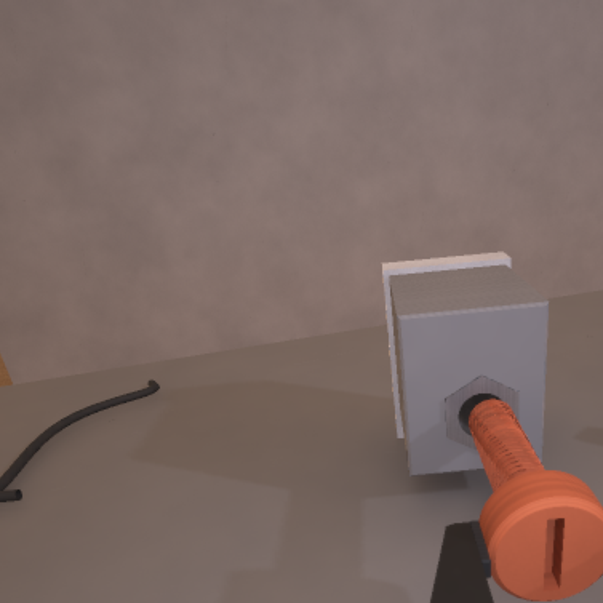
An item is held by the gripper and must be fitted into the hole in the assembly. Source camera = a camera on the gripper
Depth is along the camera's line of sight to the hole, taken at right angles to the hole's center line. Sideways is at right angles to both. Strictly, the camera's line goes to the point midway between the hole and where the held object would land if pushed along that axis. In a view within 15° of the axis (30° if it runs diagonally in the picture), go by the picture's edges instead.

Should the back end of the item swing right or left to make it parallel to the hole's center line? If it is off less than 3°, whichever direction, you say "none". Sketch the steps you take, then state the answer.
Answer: Tip at [490, 419]
50 mm back along its center line: [525, 494]
If it were straight, that would be at [525, 494]
The difference has a component of 0.0 px right
At about 3.74 px/mm, that's 0.0 / 3.74 = 0.0 mm
Its back end leans asin(0.0 / 50) = 0° that way
Answer: none
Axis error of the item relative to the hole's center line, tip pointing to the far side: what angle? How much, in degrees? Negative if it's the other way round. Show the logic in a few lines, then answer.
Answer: If it were straight, the item would be seen about 27° from end-on
It's seen about 27° from end-on
Its back end leans 27 - 27 = 0°
Answer: 0
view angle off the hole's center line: 26°
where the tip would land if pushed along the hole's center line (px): [488, 415]
